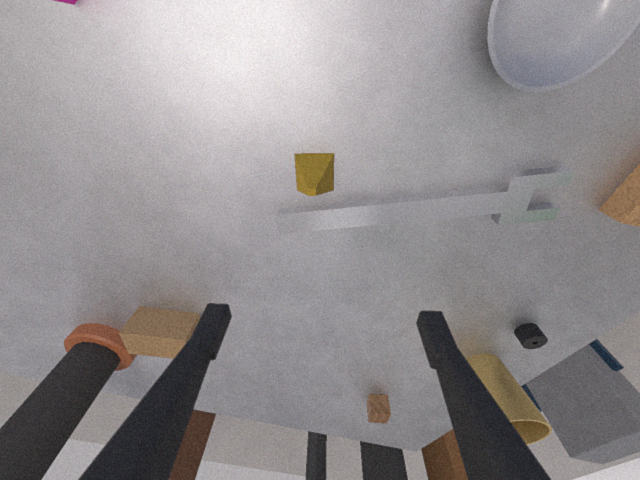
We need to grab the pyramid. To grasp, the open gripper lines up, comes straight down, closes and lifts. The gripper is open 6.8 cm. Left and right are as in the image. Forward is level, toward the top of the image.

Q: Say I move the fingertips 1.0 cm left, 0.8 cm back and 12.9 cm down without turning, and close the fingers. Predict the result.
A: It's held firmly, and lifts cleanly.

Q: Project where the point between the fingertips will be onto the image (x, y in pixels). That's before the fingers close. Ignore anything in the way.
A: (314, 188)

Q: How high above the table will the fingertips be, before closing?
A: 3.5 cm
